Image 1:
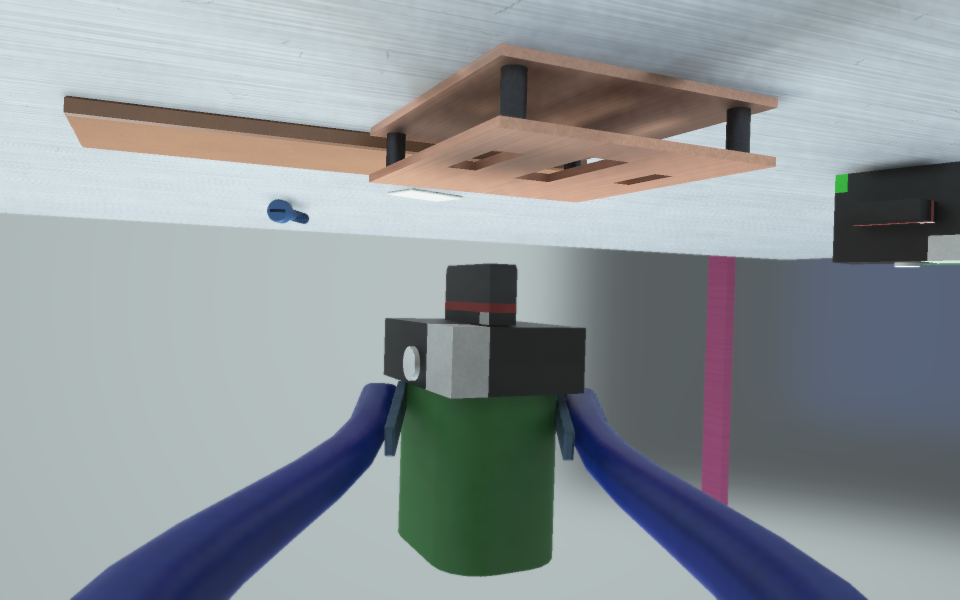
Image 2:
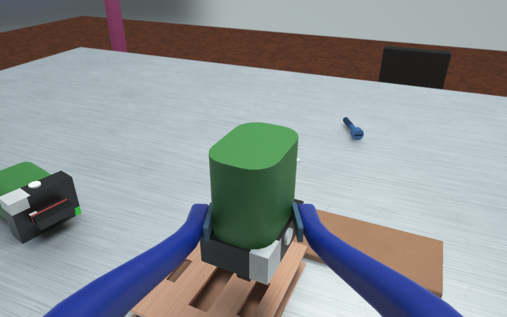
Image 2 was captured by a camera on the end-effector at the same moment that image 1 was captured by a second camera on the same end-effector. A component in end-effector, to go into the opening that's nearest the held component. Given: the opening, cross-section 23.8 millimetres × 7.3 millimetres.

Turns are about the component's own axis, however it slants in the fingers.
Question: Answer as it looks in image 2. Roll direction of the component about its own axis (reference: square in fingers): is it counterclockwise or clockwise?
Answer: clockwise
